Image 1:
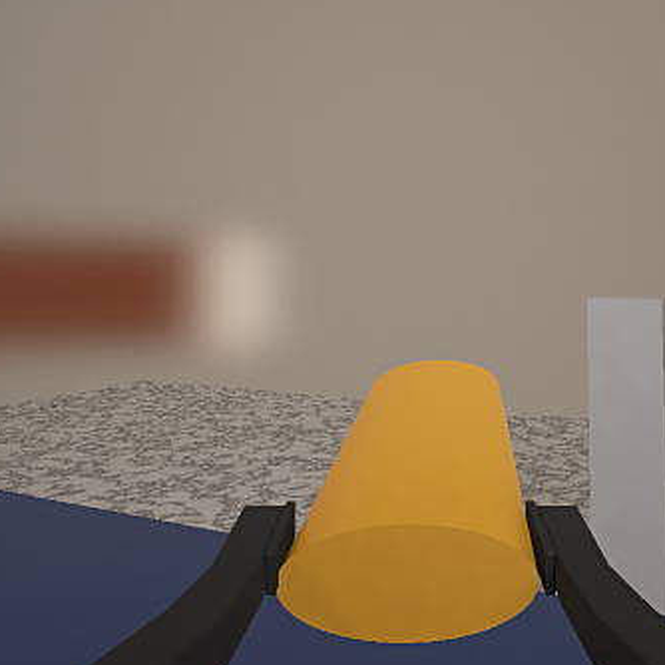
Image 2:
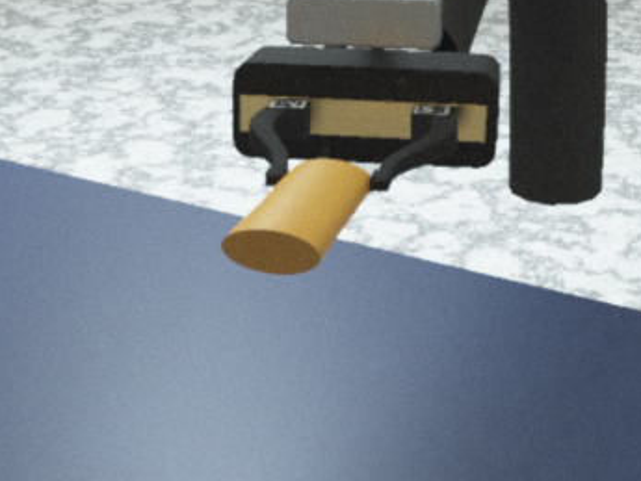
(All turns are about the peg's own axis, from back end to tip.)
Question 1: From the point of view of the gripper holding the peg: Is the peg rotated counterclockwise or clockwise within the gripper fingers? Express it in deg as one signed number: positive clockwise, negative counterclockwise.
-4

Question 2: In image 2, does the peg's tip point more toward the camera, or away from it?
toward
